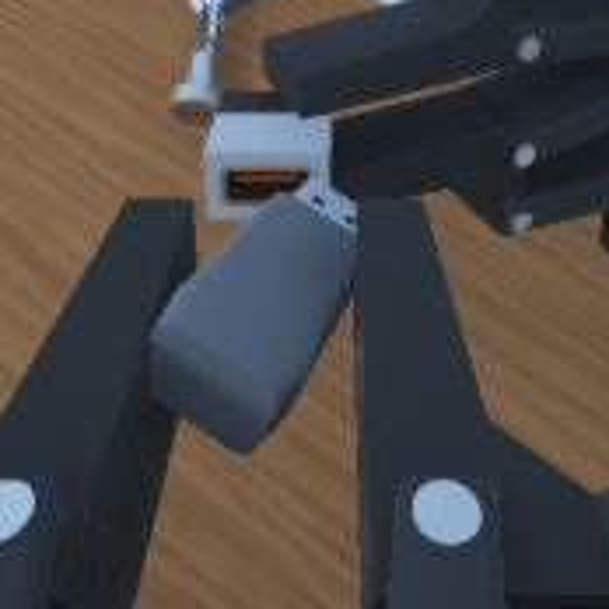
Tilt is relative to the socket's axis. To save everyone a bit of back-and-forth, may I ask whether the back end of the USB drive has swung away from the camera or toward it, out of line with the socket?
Toward
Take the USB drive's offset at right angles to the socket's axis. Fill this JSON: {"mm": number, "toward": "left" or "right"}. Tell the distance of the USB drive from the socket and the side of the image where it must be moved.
{"mm": 11, "toward": "left"}
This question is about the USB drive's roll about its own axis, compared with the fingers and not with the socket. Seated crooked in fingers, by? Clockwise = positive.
+27°
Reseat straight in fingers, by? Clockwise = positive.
-27°
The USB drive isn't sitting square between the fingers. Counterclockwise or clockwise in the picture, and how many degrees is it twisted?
Clockwise, 27°
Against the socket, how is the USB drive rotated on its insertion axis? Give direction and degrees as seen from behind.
Clockwise 25°
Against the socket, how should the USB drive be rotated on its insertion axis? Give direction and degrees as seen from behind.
Anticlockwise 25°
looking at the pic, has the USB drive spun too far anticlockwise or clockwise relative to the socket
clockwise
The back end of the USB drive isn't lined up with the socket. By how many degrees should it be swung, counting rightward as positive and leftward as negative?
+17°
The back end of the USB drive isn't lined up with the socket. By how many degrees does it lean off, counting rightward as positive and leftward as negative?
-17°
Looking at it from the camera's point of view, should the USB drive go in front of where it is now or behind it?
behind
